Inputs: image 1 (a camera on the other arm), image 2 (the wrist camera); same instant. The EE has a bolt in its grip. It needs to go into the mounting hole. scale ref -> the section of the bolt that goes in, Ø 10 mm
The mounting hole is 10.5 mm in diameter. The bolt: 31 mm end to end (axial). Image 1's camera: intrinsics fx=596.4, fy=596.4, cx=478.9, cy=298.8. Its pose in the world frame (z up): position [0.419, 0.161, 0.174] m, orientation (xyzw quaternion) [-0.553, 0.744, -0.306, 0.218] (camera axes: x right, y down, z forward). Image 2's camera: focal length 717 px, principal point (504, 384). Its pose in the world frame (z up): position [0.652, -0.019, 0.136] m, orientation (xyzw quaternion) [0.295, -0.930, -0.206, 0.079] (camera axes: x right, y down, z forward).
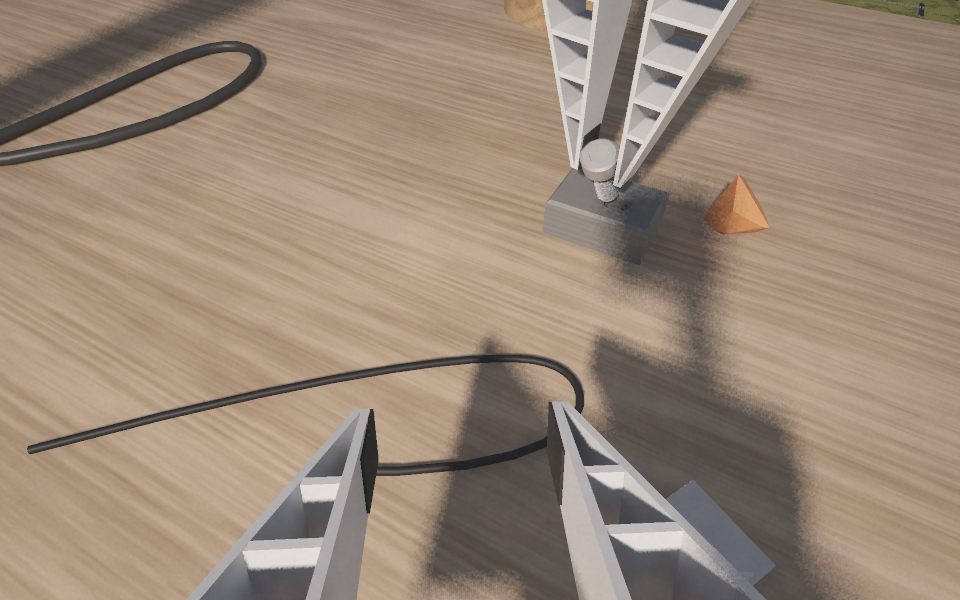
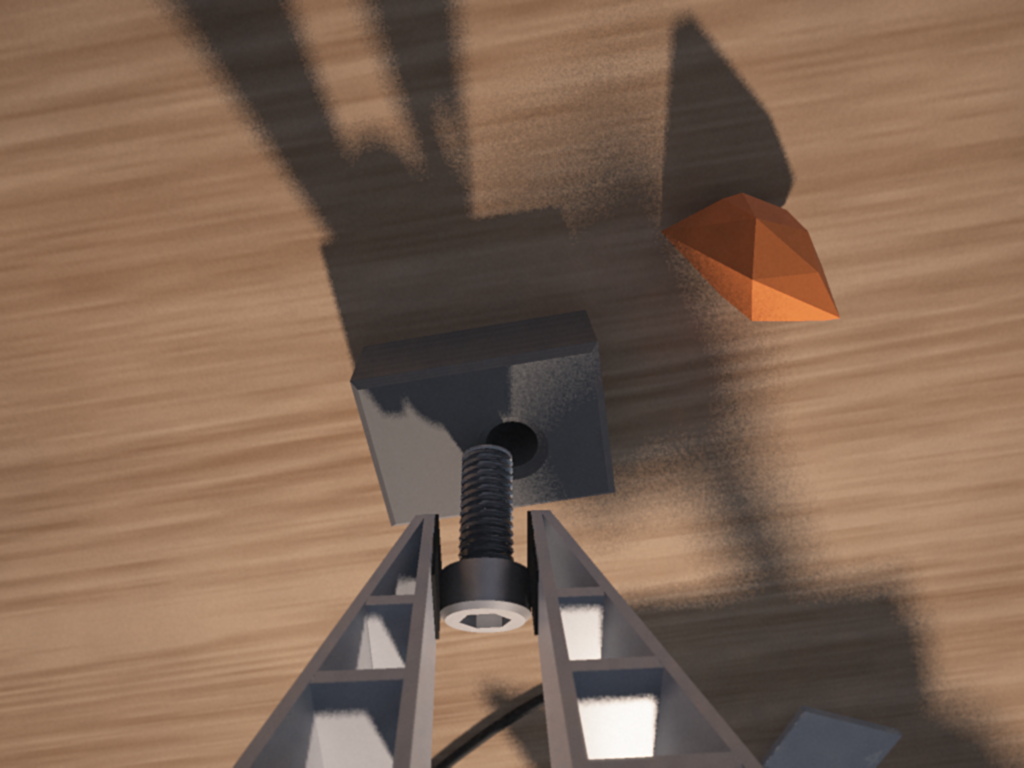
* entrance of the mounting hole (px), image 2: (512, 449)
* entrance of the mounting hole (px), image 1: (616, 201)
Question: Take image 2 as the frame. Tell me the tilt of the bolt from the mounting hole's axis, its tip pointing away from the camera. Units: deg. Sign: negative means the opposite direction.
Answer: -30
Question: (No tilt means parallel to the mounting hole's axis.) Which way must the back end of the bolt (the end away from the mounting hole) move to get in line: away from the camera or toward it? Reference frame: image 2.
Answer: Toward it
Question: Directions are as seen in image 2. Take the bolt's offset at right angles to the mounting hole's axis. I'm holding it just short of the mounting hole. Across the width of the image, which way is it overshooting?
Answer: To the left.
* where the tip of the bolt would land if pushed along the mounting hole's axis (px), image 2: (487, 449)
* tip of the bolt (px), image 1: (607, 192)
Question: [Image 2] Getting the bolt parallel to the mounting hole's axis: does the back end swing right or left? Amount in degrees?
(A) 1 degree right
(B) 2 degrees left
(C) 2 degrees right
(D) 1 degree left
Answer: C
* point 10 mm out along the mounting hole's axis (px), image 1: (620, 182)
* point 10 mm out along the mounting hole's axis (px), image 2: (514, 477)
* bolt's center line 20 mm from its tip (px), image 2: (486, 555)
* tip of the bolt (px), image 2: (487, 456)
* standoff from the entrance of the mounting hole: 2 mm
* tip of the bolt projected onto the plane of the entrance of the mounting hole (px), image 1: (606, 196)
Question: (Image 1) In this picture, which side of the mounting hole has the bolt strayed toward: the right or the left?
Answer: It has strayed toward the left.
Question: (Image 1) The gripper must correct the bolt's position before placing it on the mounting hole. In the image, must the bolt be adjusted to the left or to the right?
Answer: To the right
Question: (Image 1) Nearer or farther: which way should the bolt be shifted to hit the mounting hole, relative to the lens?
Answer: Nearer
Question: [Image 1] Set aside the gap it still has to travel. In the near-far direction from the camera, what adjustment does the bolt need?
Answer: Move it nearer the camera.
